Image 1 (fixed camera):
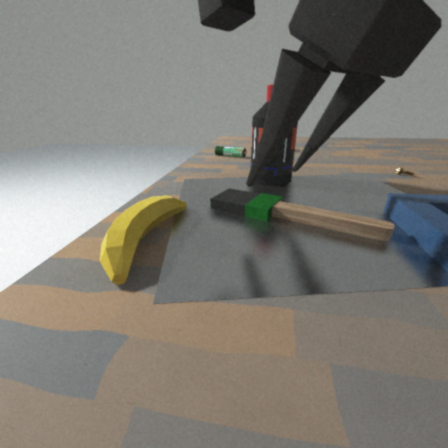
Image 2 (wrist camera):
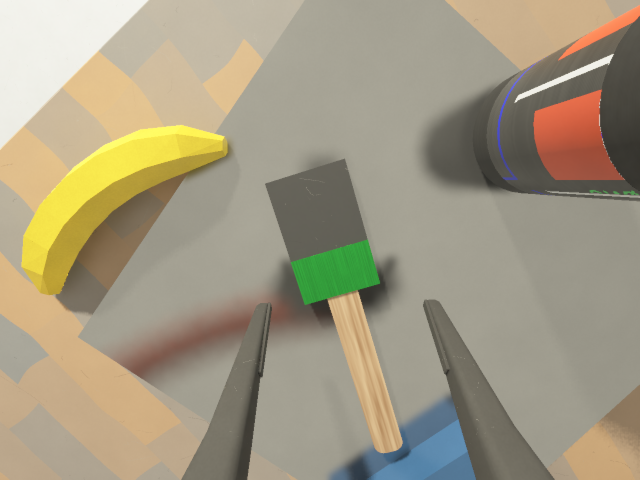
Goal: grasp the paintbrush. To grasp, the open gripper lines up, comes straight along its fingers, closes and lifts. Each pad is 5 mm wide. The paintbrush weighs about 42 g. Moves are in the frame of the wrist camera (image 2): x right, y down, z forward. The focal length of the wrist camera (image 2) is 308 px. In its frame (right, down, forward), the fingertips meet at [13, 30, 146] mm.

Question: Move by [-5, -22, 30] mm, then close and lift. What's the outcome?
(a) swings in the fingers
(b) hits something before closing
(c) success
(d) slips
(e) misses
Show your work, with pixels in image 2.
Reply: Open fingertips: [271, 256] and [397, 253]
Their height above the table: 6 mm
Way in: clear.
The fingers overlap it by 9 mm from their tips.
Width at the pads: 47 mm
Once gripped, the pads press on it about 15° from head-on.
Weight: about 42 g
Center of mass: [342, 292]
The pads can hold that.
Answer: c
